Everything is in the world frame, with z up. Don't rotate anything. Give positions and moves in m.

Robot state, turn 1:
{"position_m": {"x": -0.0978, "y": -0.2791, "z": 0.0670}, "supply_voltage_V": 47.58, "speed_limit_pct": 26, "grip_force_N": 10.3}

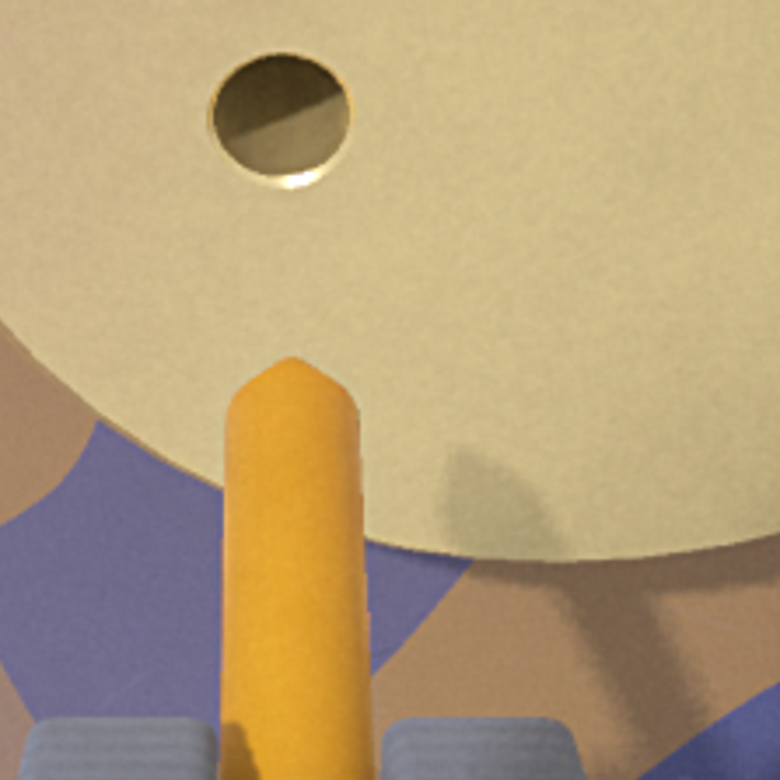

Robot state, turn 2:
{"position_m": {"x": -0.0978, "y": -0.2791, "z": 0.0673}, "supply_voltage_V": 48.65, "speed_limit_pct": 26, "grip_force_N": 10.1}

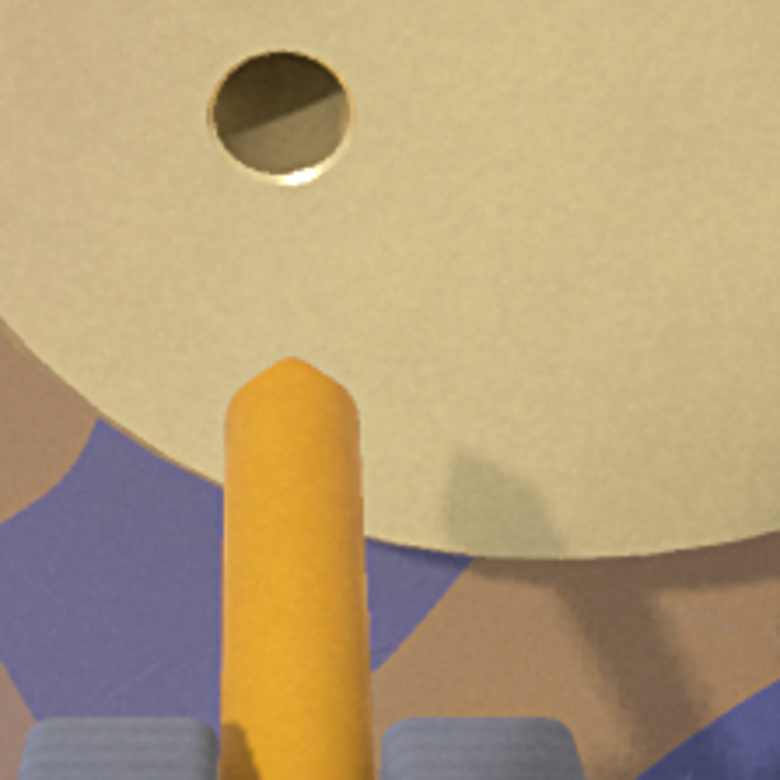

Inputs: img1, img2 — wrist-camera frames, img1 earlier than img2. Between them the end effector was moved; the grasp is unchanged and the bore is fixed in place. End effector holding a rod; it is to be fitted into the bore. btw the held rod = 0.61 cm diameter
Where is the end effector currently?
{"x": -0.0978, "y": -0.2791, "z": 0.0673}

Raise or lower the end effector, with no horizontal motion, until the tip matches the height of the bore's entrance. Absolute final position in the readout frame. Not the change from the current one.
{"x": -0.0978, "y": -0.2791, "z": 0.0466}

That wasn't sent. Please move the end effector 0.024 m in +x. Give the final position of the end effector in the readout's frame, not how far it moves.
{"x": -0.0738, "y": -0.2791, "z": 0.0673}

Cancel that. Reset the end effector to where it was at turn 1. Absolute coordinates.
{"x": -0.0978, "y": -0.2791, "z": 0.0670}
